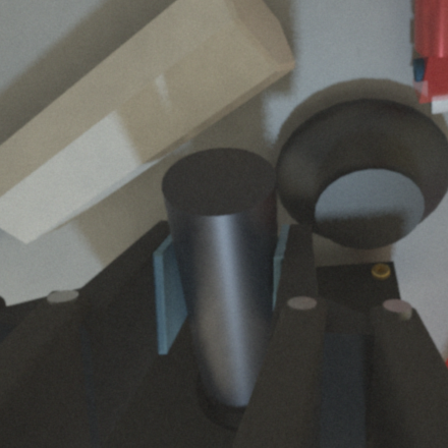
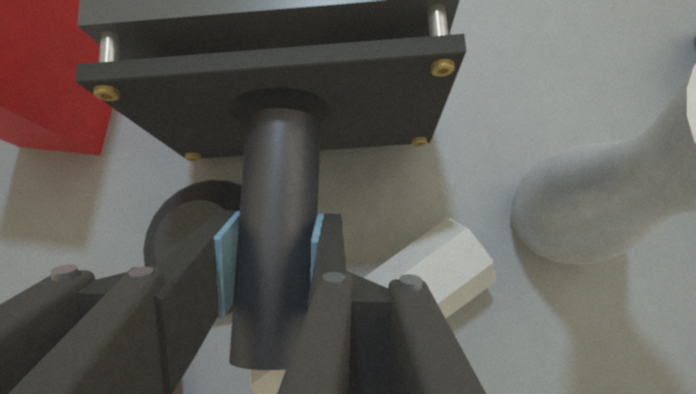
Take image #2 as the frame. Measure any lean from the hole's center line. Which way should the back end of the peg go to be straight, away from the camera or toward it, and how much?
Toward the camera, 3 degrees.

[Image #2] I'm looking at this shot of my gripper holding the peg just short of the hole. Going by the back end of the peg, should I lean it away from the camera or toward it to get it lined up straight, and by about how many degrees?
Toward the camera, 3°

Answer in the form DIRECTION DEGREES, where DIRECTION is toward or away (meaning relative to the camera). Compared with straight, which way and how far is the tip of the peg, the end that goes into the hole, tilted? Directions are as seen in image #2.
toward 3

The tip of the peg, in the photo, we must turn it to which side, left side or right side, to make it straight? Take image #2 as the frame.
left

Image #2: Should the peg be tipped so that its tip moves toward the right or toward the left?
Its tip should move toward the left.

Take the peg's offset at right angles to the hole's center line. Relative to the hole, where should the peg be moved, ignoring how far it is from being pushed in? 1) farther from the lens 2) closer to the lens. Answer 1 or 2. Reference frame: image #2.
1

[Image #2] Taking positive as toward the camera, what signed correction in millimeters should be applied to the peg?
-1.9 mm

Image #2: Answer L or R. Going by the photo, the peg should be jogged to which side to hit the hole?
L

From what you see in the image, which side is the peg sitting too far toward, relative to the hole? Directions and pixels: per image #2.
The right

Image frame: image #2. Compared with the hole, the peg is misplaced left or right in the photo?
Right
